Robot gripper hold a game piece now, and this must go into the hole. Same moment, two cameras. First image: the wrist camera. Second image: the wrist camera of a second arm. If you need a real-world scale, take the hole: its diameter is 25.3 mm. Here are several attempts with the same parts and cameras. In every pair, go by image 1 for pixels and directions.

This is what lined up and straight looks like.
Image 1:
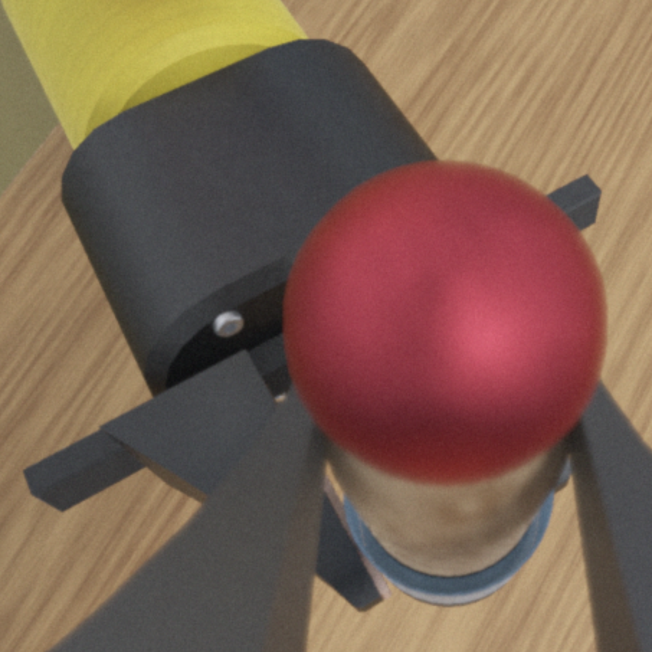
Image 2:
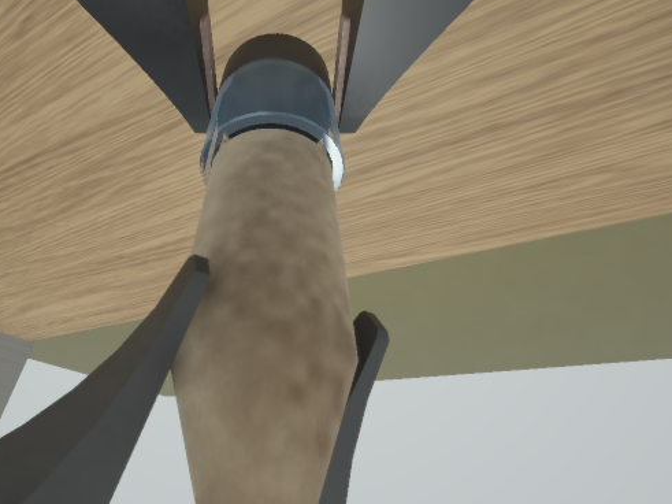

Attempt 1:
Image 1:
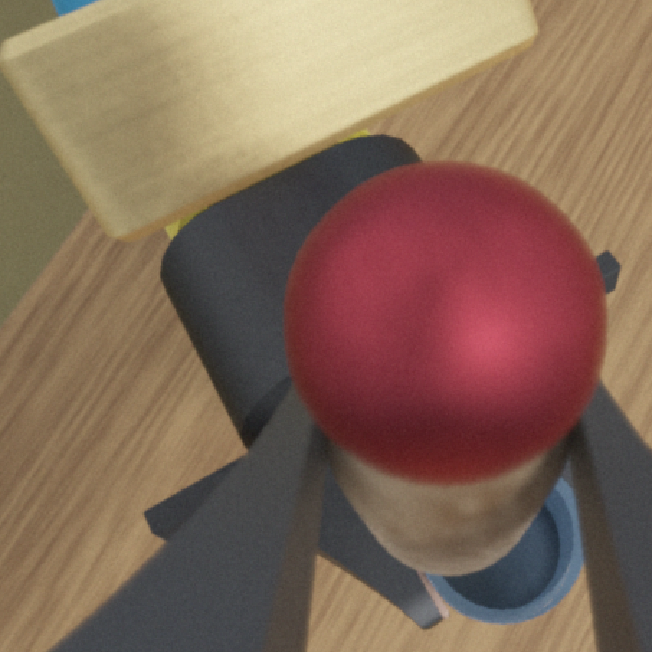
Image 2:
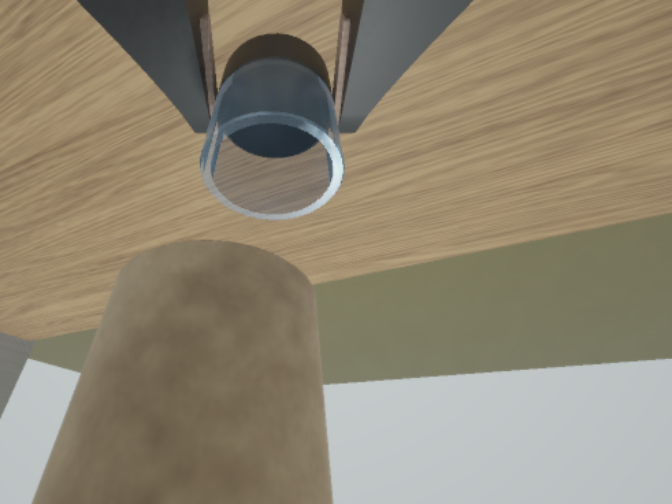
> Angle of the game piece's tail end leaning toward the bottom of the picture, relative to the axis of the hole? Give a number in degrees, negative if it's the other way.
-1
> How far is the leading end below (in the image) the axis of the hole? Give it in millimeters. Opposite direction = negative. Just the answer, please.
-3.6
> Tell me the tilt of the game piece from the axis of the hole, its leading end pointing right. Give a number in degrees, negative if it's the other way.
-1
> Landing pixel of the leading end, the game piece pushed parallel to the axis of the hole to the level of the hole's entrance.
(451, 513)

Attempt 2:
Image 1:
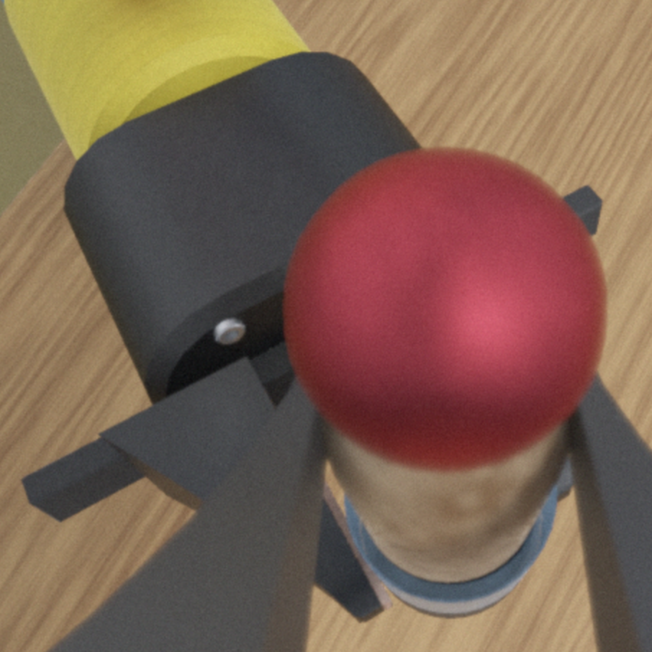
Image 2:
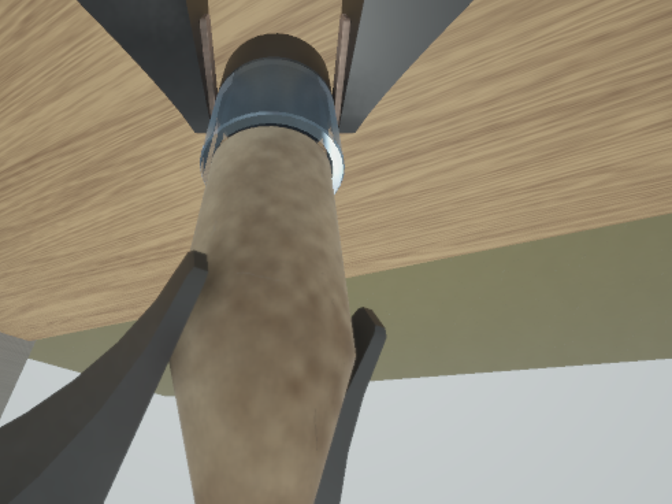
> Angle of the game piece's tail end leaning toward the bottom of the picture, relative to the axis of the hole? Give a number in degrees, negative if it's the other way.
0
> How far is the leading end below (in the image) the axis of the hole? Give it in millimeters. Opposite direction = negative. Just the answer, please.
0.0
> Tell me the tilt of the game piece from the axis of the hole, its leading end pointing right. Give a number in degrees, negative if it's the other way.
0
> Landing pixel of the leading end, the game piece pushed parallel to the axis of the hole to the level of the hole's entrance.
(448, 490)
